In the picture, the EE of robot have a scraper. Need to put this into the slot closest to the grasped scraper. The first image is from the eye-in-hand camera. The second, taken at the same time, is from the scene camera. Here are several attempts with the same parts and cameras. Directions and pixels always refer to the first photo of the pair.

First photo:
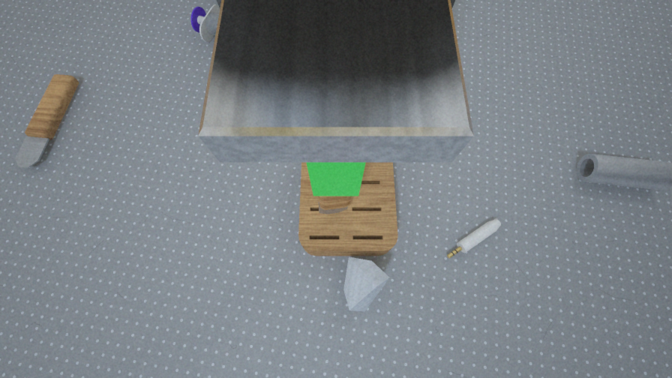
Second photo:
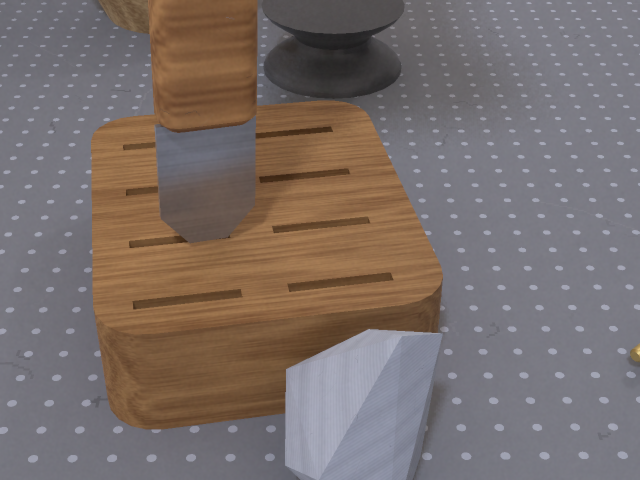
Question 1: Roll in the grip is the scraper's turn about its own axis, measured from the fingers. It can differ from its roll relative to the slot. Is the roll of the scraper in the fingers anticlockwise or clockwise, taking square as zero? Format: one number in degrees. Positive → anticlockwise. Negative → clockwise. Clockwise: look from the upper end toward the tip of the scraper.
9
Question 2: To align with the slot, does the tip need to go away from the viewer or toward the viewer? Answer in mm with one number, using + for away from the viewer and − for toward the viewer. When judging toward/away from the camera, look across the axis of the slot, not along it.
4
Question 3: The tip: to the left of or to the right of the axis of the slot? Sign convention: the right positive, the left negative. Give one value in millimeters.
6
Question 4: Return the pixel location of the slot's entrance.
[324, 209]
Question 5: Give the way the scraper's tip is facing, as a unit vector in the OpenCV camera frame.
[-0.04, 0.34, 0.94]

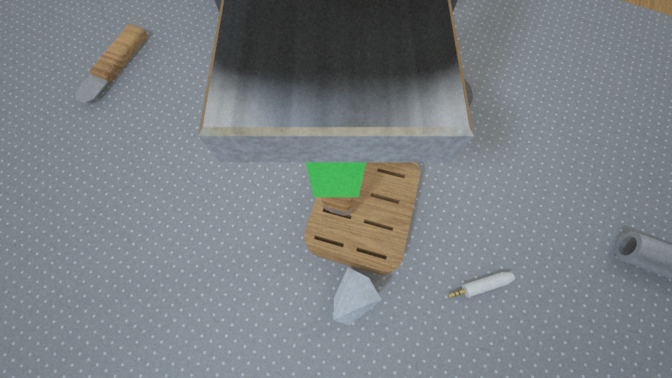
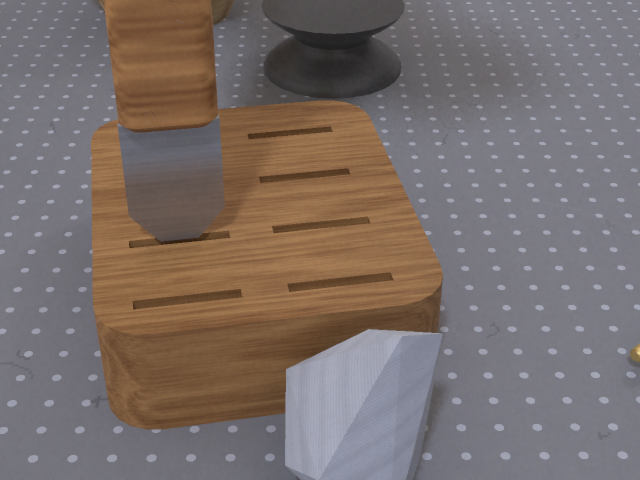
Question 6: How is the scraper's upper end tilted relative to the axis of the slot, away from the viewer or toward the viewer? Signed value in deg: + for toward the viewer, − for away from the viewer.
0
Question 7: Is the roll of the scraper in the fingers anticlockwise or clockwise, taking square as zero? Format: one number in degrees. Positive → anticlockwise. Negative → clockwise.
-16
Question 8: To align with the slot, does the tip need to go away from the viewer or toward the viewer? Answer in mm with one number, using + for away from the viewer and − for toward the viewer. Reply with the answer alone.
0
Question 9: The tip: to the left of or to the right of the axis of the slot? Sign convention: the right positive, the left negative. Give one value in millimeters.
0
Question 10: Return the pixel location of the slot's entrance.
[337, 213]
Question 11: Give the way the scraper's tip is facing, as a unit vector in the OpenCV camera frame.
[0.00, 0.35, 0.94]

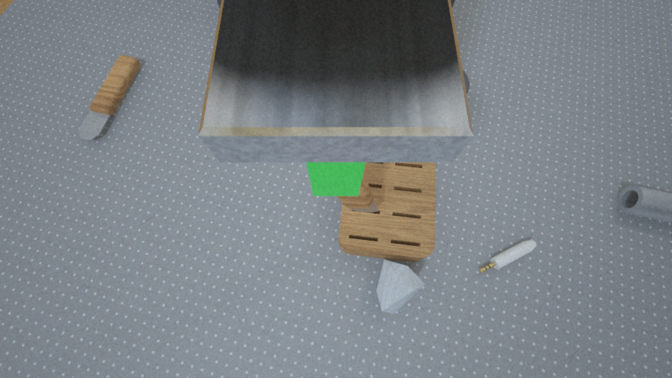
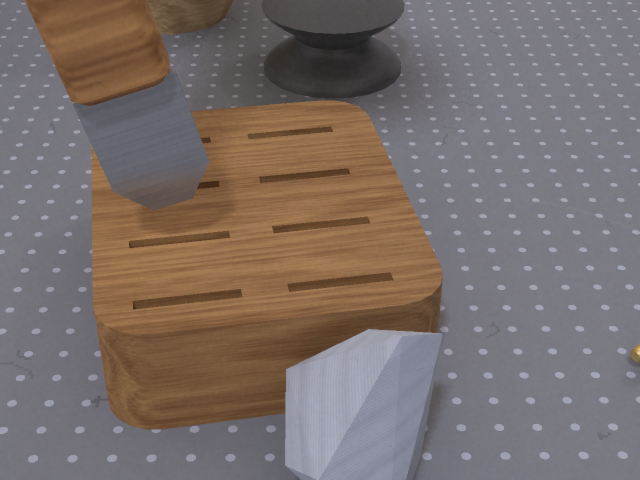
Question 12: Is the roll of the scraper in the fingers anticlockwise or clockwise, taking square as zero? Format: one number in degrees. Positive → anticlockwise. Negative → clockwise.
-7
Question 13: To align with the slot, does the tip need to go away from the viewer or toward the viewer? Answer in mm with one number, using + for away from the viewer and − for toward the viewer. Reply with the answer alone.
5
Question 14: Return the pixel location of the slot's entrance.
[365, 210]
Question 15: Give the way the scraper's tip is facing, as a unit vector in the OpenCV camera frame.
[0.25, 0.33, 0.91]
